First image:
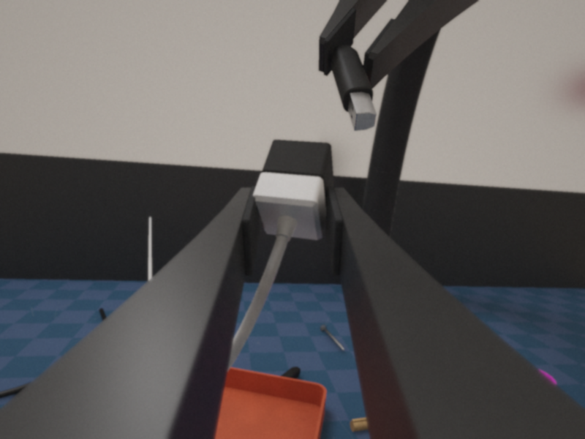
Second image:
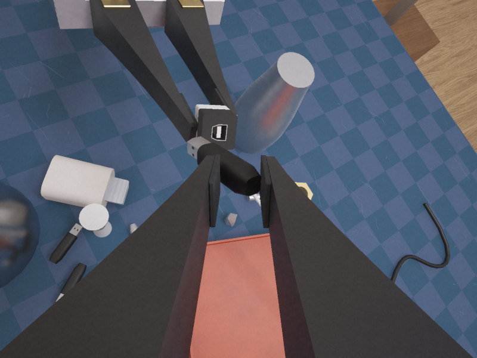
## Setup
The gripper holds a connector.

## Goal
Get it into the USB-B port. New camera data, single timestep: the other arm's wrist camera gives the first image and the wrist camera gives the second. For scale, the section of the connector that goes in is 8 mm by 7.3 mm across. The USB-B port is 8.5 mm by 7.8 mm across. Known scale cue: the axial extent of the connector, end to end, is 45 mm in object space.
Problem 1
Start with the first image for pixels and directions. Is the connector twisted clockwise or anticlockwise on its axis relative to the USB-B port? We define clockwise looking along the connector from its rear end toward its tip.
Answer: Anticlockwise
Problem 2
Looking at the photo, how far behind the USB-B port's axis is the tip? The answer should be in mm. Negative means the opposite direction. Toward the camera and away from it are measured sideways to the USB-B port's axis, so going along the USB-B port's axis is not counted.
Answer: -4
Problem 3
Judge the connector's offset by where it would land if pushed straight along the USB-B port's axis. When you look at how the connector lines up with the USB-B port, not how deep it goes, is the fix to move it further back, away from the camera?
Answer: Yes
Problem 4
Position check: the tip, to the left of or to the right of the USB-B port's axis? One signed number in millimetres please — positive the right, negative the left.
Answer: 17
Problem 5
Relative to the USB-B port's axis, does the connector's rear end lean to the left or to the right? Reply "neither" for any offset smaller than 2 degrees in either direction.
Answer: Left
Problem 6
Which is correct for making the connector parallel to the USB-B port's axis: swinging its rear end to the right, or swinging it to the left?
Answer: Right
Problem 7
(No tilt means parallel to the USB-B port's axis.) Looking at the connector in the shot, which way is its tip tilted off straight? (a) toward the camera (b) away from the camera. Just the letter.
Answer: a
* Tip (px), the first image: (365,121)
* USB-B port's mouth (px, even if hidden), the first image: (304,162)
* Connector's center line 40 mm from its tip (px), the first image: (344,59)
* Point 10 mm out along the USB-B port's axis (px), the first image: (310,141)
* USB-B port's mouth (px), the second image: (219,132)
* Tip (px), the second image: (193,145)
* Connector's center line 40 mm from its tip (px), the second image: (245,180)
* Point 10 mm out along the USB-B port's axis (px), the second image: (223,138)
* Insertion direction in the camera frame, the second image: [-0.29, -0.43, 0.85]
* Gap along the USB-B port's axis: 22 mm
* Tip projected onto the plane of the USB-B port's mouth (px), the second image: (186,131)
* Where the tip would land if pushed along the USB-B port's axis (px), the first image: (357,166)
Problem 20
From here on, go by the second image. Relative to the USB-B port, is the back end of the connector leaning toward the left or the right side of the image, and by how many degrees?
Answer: Toward the right side, 19 degrees
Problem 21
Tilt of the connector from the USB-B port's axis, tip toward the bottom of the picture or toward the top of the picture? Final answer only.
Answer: Up
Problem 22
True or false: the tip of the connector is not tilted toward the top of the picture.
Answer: False
